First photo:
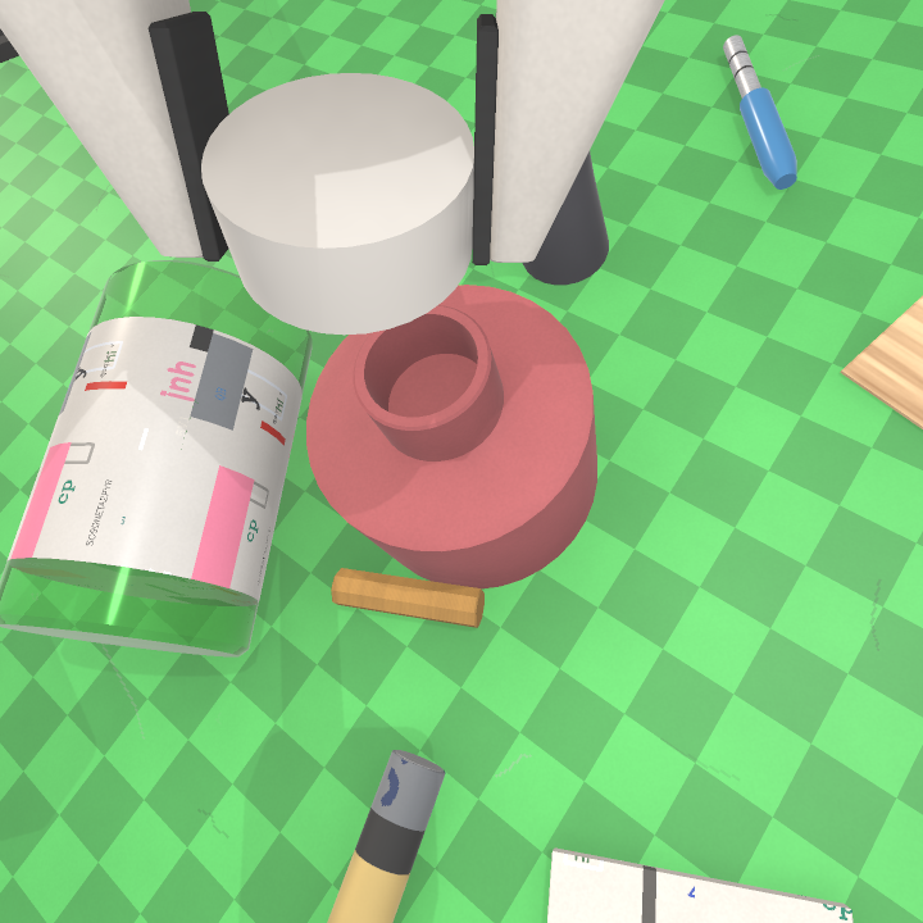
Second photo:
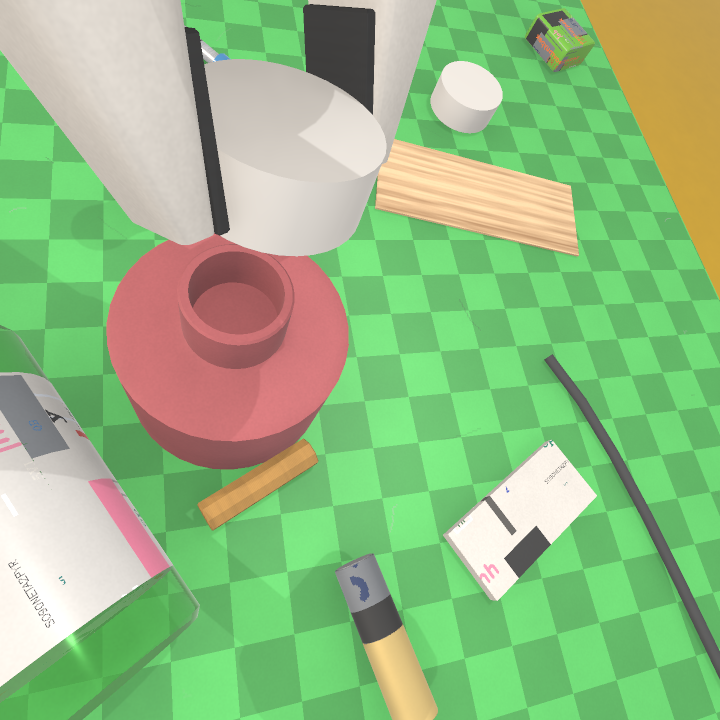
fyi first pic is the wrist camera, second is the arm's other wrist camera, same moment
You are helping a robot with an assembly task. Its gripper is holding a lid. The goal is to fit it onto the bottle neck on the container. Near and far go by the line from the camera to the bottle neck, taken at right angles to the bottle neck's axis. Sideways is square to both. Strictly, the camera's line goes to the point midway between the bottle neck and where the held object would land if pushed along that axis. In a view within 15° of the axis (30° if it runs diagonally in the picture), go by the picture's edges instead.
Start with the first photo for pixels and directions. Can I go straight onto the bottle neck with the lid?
No. Swing the lid's tail end 14° to the left, pivoting on its lower end. Shift the lid 5.3 mm further from the camera. Then slide it straight on.

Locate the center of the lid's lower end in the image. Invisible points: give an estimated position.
[355, 245]

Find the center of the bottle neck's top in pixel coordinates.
[420, 363]

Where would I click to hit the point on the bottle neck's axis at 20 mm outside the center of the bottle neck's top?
[390, 309]

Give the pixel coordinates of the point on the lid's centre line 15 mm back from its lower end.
[339, 155]

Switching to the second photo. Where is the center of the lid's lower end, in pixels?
[272, 192]

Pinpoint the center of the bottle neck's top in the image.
[237, 291]

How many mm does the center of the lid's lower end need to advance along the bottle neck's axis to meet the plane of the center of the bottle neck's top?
43.2 mm

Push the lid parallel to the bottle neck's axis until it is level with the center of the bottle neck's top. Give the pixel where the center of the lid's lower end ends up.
[256, 300]

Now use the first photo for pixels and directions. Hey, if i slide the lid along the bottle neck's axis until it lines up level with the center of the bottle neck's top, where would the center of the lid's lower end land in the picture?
[429, 383]

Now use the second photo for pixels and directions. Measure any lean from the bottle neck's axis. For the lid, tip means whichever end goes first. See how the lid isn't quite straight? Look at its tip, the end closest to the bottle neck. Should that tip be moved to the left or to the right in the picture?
Right

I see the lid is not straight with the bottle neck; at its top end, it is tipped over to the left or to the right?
It is tipped to the right.
